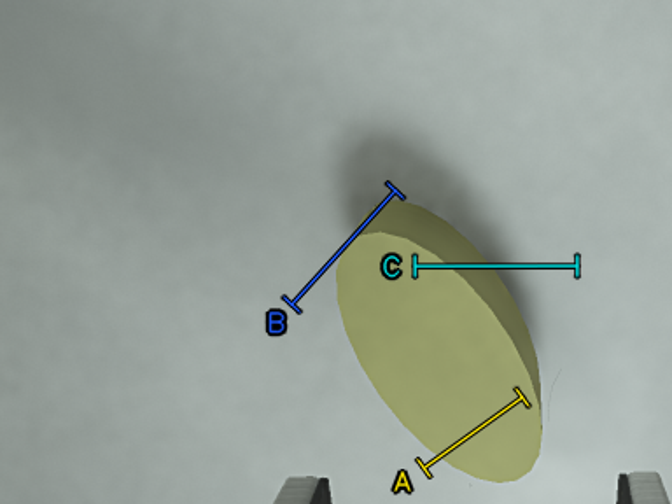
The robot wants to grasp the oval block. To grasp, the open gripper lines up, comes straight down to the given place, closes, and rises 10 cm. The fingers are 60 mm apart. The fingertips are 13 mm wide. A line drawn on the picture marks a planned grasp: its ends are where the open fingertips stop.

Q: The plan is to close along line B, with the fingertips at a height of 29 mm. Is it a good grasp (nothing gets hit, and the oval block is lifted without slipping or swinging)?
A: No
